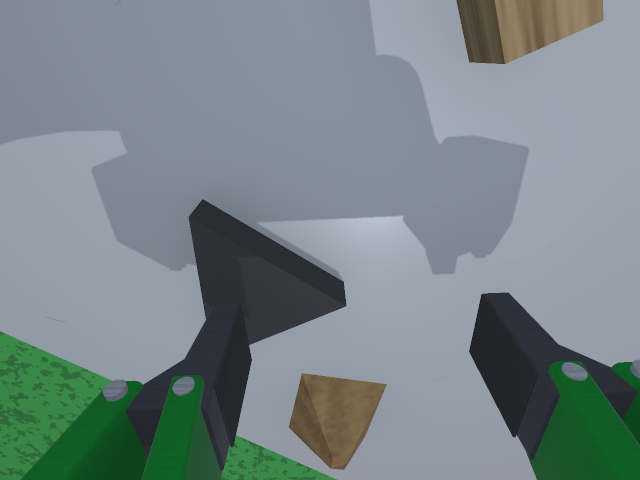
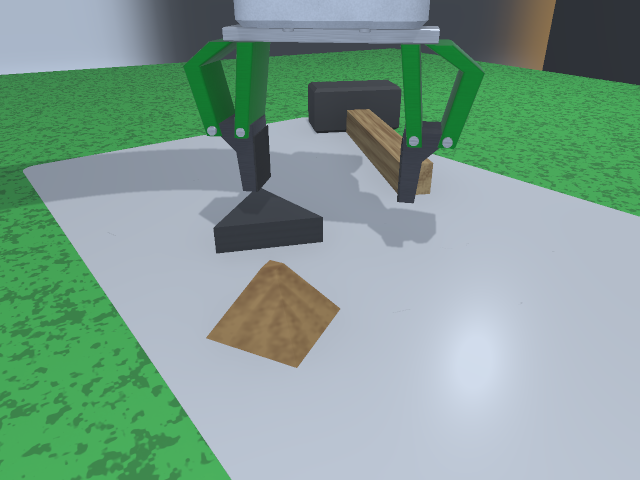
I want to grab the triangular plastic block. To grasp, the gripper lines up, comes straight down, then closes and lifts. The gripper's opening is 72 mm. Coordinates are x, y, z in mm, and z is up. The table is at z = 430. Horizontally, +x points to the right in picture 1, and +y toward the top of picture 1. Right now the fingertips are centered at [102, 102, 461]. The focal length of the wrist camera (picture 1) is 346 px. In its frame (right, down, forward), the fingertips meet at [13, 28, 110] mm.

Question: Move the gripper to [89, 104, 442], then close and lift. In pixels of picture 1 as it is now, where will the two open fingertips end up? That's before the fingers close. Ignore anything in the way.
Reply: [220, 292] and [420, 284]

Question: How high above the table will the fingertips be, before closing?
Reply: 12 mm

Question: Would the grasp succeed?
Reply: No

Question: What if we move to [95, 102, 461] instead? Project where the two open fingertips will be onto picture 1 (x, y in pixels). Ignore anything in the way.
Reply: [224, 333] and [452, 324]

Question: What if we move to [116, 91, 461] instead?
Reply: [292, 356] and [510, 348]

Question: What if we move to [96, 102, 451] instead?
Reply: [234, 314] and [446, 305]

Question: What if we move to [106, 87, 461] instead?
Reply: [265, 366] and [479, 358]

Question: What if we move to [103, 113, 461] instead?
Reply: [248, 304] and [488, 295]
